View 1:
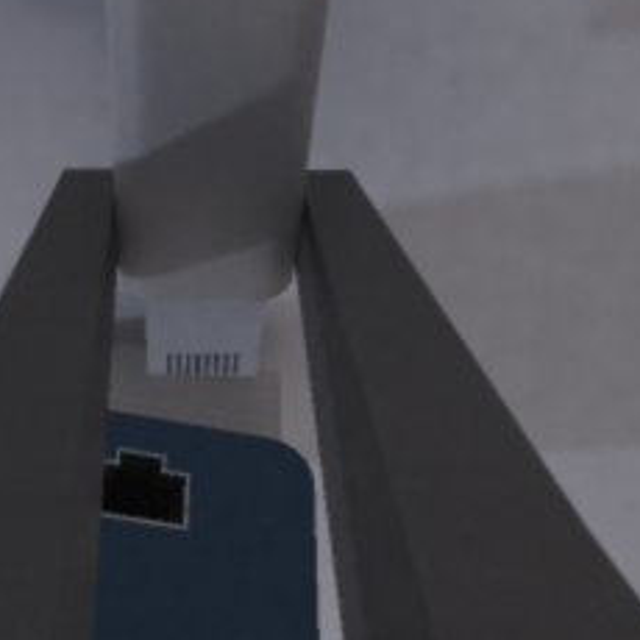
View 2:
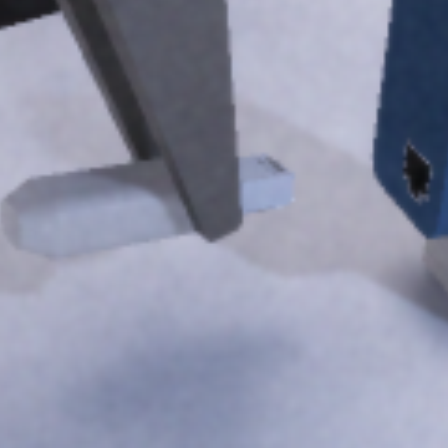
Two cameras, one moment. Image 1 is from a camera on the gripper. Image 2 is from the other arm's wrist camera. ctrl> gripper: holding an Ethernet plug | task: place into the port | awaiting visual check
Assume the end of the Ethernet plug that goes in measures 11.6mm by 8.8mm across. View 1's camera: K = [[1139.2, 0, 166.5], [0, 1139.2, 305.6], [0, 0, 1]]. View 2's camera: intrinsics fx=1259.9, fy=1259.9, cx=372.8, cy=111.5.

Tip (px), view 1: (201,351)
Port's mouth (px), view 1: (138,493)
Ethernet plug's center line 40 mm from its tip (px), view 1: (214,52)
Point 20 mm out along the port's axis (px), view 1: (172,407)
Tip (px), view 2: (279,178)
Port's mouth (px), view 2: (416,170)
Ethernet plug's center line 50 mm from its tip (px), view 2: (45,217)
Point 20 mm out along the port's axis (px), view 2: (330,175)
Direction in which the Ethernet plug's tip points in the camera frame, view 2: [0.82, -0.12, 0.56]
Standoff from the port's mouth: 30.9 mm
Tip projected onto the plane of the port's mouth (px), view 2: (415,169)
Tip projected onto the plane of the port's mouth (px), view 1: (143,493)
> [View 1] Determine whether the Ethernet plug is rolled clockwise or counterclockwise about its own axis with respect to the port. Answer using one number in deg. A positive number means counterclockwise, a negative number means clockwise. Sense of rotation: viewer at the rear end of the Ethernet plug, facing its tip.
3
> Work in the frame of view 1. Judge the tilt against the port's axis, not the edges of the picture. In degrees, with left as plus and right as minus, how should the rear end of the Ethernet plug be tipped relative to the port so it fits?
-12°
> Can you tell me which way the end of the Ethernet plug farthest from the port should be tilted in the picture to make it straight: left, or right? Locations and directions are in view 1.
Right
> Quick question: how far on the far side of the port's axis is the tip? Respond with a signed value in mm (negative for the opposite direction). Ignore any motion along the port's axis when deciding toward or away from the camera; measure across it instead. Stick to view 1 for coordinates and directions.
0.3
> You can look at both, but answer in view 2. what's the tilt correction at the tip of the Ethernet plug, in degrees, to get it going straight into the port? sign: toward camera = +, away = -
+11°
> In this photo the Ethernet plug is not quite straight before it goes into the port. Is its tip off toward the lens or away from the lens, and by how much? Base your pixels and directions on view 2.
Away from the lens, 11°
